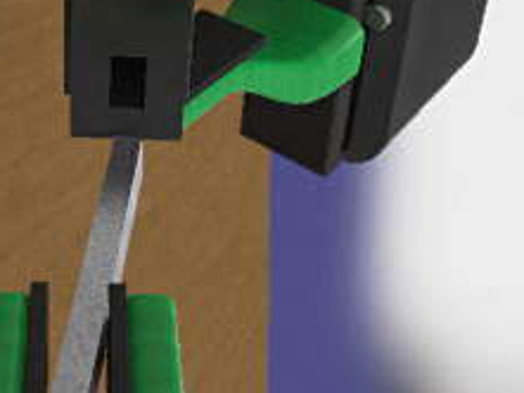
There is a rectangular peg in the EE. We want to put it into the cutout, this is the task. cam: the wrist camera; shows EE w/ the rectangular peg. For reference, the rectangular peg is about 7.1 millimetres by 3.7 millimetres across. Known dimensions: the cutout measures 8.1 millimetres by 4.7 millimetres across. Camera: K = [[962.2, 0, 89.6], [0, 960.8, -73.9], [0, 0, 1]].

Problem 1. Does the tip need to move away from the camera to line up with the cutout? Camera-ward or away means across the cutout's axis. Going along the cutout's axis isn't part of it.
No
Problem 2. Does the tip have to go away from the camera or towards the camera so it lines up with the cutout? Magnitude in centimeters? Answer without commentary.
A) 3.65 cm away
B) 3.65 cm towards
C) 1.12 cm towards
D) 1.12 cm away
C
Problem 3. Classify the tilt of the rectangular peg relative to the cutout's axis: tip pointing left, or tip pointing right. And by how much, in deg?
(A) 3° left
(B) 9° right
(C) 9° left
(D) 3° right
B
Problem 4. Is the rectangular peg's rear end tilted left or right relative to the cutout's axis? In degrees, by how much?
Left, 9°
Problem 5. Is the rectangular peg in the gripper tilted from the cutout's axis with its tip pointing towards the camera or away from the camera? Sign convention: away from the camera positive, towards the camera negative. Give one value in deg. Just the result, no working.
-6
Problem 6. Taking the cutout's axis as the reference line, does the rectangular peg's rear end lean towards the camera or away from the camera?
Away
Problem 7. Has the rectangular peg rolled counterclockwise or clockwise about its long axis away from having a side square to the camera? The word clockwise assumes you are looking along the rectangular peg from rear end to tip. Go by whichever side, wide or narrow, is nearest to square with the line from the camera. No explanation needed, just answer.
Counterclockwise
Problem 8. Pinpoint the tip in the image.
(128, 155)
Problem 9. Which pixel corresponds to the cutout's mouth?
(127, 82)
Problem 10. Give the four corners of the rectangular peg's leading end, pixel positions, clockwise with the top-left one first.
(114, 134), (142, 138), (141, 176), (115, 172)
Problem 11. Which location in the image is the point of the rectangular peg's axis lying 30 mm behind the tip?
(82, 359)
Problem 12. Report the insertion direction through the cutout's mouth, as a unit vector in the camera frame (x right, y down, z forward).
[0.04, -0.44, 0.90]
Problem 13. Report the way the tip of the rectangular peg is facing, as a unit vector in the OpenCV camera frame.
[0.20, -0.53, 0.82]
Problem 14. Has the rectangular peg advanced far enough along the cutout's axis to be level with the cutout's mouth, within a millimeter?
Yes
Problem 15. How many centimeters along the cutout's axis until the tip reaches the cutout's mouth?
0.08 cm
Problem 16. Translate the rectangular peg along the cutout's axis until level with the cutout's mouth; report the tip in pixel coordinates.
(128, 151)
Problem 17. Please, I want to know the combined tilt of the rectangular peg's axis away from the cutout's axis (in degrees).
11°
